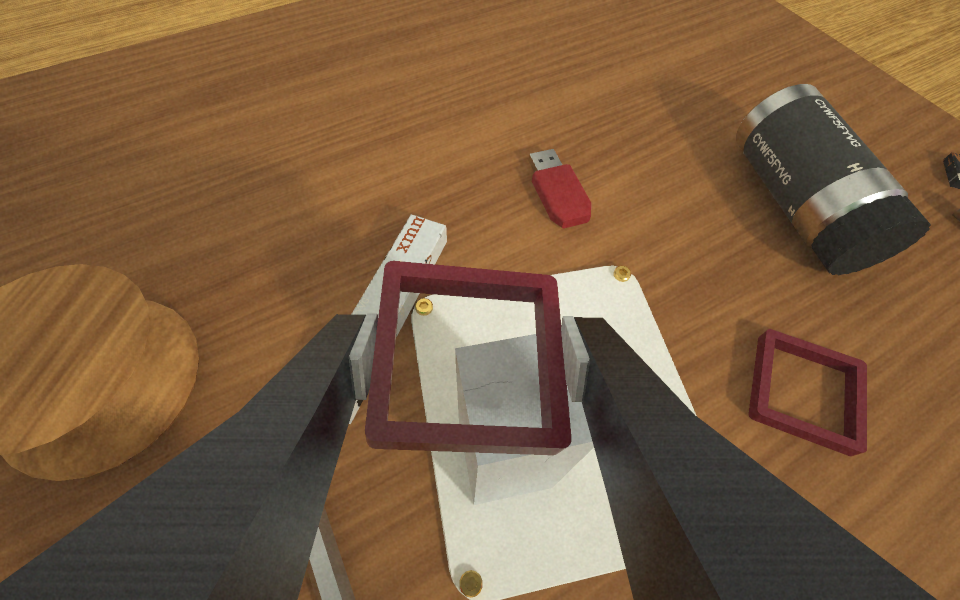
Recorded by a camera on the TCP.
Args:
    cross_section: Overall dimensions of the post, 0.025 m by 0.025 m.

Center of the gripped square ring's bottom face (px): [467, 360]
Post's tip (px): [524, 391]
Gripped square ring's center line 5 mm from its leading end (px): [471, 350]
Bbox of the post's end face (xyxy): [454, 328, 601, 465]
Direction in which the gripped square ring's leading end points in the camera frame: [-0.16, 0.49, 0.86]
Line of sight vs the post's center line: 20°
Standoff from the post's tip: 9.9 mm
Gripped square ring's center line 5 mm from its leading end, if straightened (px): [467, 349]
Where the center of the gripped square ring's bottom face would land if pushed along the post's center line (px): [467, 378]
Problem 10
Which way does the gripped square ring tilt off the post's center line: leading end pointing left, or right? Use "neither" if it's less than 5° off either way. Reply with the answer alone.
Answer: Left
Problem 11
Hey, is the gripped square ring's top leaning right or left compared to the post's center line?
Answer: Right
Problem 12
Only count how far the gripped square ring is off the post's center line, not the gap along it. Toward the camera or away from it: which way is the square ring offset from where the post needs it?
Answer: Away
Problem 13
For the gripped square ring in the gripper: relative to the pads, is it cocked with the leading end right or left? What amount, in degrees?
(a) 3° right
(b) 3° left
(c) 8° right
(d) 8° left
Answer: d
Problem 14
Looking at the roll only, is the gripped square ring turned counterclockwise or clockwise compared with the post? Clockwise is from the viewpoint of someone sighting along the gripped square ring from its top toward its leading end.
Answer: Clockwise
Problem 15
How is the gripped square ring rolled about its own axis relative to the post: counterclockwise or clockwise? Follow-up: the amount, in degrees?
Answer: 12° clockwise
